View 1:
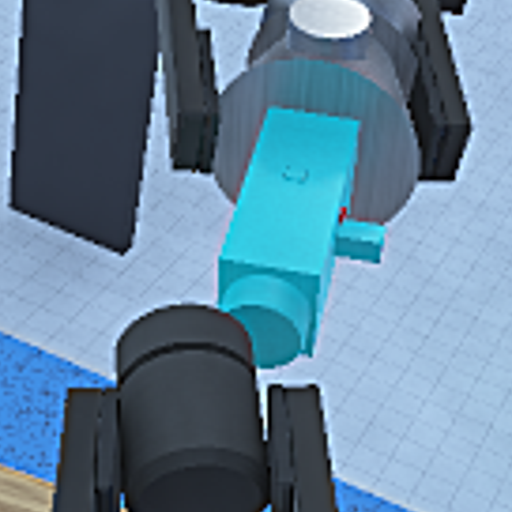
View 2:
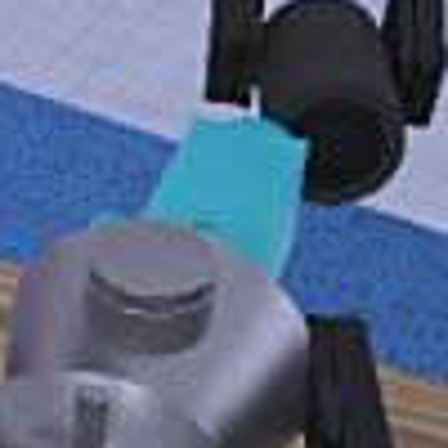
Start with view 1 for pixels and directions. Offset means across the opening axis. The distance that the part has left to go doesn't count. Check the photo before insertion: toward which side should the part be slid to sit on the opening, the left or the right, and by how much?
The left, 10 mm
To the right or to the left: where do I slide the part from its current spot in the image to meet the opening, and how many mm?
To the left, 10 mm
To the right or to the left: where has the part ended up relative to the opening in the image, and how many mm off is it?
To the right, 10 mm
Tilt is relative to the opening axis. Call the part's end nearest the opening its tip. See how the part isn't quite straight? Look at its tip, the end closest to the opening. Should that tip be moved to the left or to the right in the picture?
Right
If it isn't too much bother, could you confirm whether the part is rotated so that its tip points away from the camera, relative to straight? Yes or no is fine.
No
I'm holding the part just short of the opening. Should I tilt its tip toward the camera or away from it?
Away from the camera.
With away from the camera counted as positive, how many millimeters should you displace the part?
-2 mm
